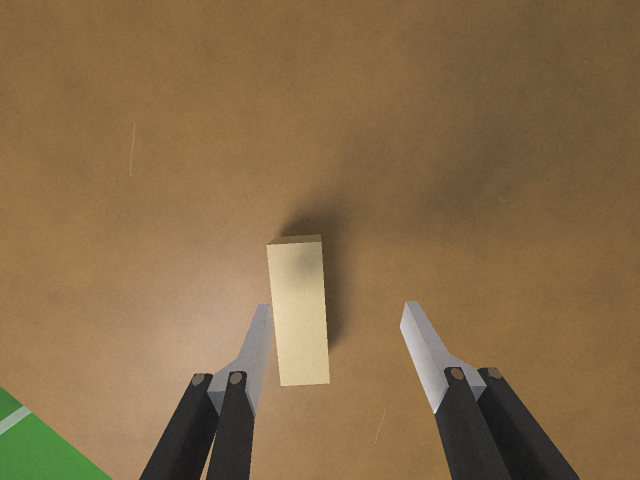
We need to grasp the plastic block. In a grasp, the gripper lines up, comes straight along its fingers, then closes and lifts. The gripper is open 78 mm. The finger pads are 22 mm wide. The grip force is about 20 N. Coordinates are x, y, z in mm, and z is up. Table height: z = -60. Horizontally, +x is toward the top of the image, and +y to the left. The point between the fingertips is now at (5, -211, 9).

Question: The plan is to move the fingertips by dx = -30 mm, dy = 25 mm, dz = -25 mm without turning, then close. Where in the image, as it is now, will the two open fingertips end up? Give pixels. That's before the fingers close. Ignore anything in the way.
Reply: (245, 337) and (352, 335)

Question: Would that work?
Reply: No.
